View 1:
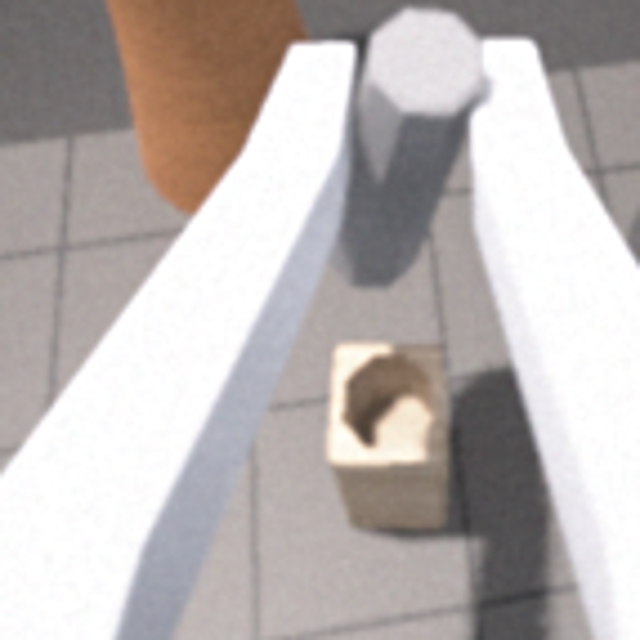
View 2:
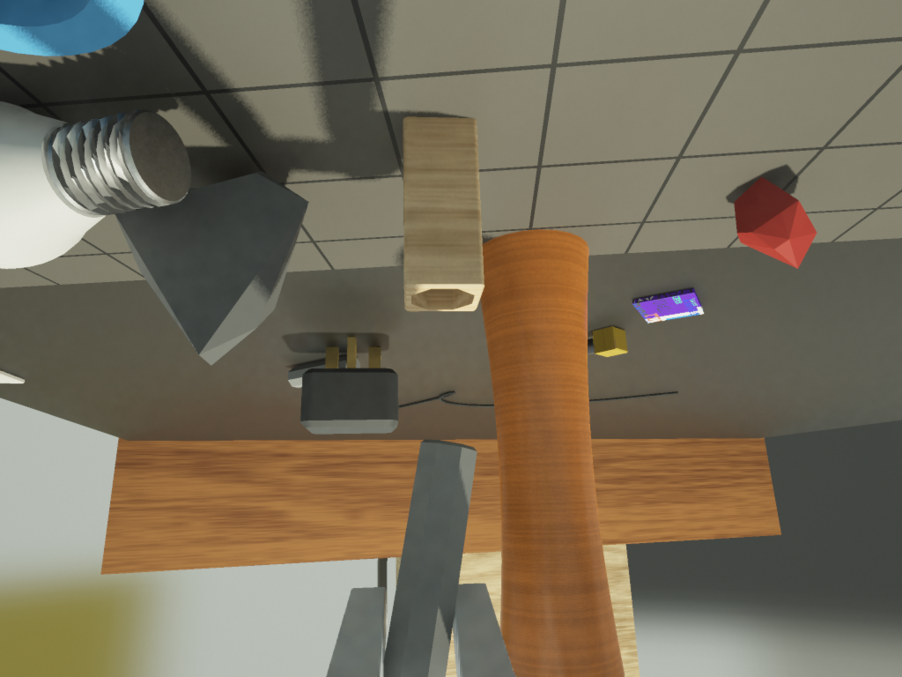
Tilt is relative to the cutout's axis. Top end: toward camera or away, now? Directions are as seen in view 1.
toward
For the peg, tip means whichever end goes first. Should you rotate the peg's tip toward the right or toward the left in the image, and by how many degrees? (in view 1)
Toward the right, 10.2°
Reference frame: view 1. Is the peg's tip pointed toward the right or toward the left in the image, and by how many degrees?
Toward the left, 10.2°
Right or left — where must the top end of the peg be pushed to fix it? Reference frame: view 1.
It must be pushed to the left.
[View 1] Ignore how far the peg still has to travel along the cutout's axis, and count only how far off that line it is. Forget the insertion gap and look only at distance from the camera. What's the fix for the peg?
Move it toward the camera.
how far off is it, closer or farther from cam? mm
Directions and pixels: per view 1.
farther, 10.6 mm
